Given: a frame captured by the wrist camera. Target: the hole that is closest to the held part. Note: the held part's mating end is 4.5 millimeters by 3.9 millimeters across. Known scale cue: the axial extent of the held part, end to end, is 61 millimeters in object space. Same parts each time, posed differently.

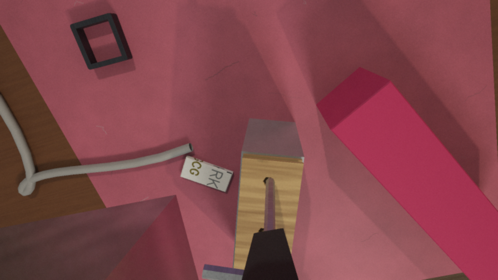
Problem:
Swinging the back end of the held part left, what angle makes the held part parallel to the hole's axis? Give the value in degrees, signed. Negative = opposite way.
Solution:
-1
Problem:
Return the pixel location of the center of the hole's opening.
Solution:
(268, 181)

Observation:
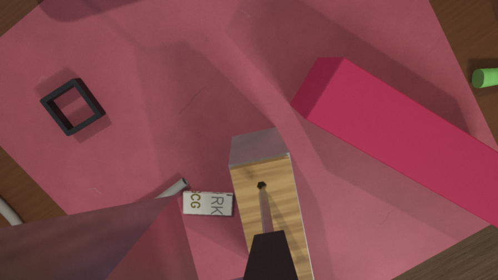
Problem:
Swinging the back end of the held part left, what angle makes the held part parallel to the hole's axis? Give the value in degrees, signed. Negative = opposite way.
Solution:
0
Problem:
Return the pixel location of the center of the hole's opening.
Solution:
(261, 185)

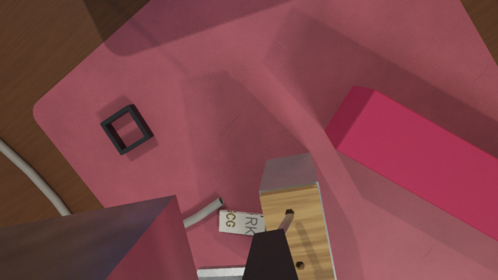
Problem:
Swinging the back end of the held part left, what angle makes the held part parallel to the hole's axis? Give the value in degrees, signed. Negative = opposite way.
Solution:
-9
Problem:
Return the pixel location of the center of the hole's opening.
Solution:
(289, 213)

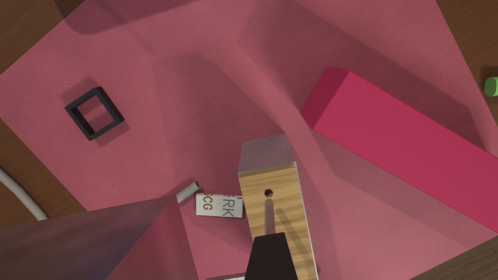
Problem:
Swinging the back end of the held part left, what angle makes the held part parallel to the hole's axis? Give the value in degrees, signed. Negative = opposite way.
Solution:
0
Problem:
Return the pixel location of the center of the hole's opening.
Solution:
(268, 193)

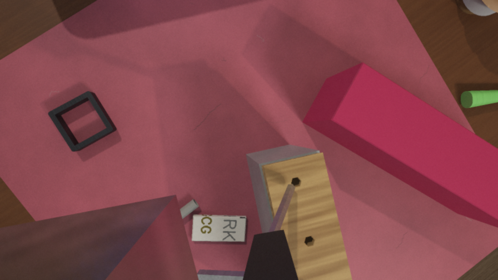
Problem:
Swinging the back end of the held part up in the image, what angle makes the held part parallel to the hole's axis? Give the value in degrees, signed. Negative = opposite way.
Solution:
31
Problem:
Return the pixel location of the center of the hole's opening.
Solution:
(296, 182)

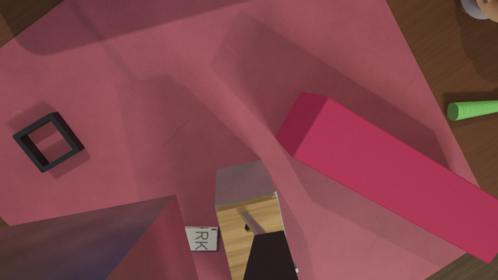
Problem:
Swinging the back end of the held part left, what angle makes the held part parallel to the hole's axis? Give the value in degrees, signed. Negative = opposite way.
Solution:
10
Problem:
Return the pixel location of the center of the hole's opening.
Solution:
(249, 227)

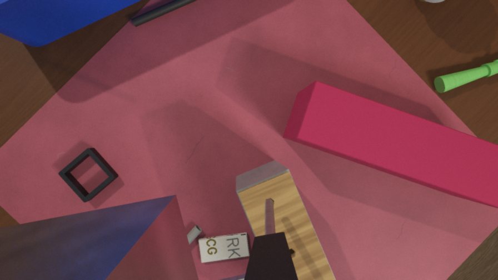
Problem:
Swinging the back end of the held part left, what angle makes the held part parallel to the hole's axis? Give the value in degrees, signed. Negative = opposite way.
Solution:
-3
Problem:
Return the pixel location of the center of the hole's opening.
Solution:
(269, 202)

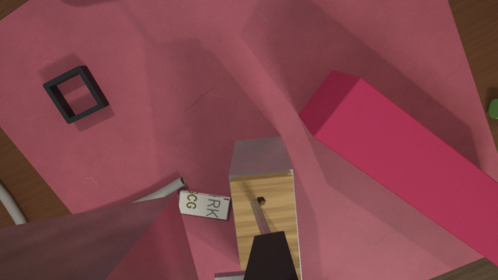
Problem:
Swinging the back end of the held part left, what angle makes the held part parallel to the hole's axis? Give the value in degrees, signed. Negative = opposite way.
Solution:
9
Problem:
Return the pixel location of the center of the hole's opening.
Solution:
(260, 201)
